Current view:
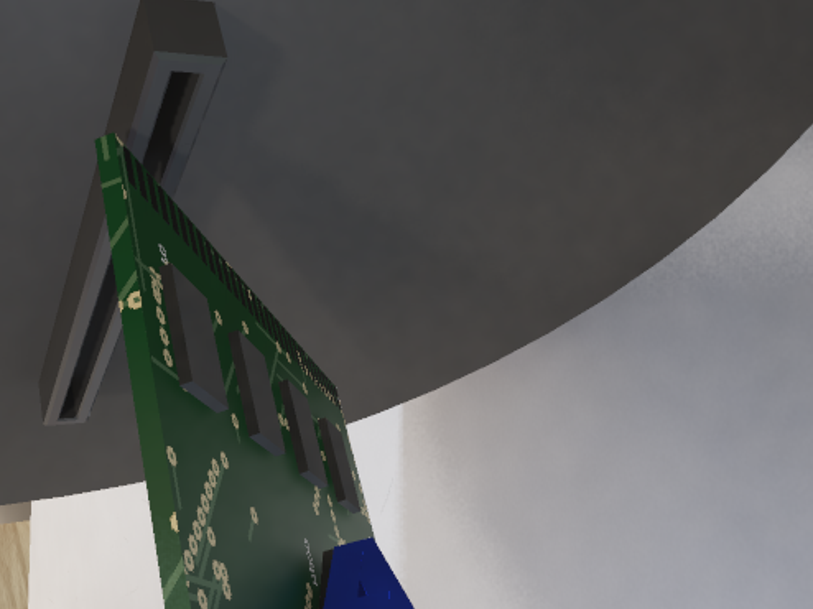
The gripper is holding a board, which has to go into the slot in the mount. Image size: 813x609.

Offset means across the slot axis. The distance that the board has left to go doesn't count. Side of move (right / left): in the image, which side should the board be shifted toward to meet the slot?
Left
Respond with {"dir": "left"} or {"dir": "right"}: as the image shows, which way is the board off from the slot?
{"dir": "right"}
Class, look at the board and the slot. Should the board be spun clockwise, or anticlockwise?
clockwise
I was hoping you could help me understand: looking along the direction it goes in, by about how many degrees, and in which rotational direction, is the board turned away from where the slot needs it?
38° counterclockwise
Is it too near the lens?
No
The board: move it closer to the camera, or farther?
Closer
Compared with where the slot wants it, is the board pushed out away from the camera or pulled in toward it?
Pushed out
